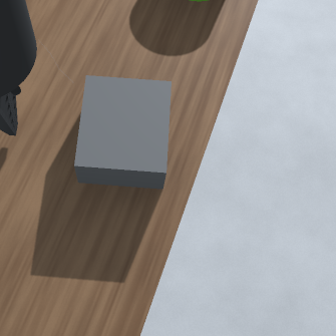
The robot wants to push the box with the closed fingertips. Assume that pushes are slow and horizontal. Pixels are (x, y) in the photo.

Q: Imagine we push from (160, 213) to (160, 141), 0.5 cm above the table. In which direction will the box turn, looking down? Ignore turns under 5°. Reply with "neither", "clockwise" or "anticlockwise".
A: anticlockwise

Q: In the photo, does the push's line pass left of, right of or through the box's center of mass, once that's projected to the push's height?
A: Right of it

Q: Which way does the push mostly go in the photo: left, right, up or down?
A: up
